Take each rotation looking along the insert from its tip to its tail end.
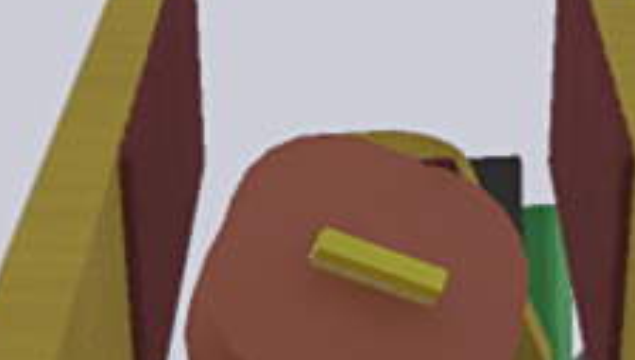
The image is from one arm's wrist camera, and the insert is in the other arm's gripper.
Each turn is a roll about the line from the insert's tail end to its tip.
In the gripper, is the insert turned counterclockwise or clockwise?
clockwise
